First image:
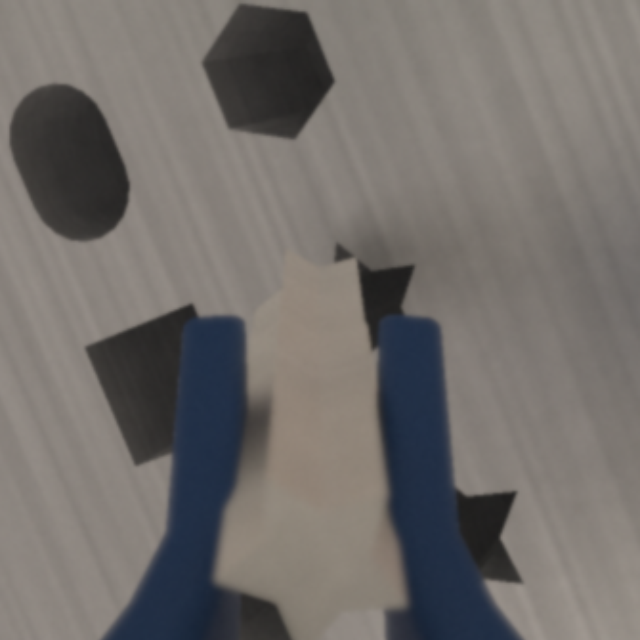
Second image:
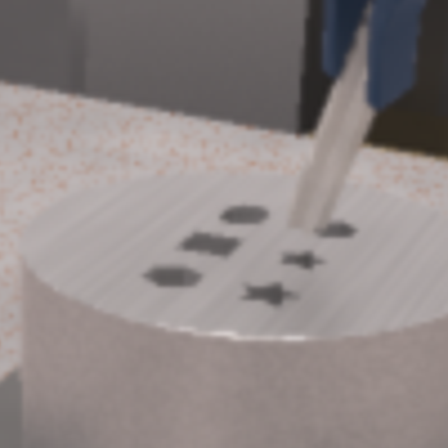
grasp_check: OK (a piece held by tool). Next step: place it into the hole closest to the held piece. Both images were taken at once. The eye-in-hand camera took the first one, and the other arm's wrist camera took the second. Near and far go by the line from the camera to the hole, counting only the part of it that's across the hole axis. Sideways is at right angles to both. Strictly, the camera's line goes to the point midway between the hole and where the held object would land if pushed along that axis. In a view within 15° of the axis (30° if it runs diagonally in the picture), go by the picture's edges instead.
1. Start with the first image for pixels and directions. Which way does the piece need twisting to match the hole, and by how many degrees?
Clockwise, 4.1°
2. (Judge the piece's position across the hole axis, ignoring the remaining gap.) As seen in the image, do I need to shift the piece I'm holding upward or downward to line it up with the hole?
downward
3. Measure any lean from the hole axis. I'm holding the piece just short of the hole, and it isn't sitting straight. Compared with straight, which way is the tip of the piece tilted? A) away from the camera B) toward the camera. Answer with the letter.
A
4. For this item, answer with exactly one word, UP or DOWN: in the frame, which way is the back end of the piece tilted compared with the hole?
DOWN
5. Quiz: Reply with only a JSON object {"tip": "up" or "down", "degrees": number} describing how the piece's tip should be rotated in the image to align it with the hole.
{"tip": "down", "degrees": 10.4}
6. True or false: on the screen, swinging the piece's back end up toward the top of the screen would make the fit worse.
False
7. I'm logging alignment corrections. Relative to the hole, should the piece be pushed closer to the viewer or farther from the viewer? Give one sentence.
It should be pushed closer to the viewer.
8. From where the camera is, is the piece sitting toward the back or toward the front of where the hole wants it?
back
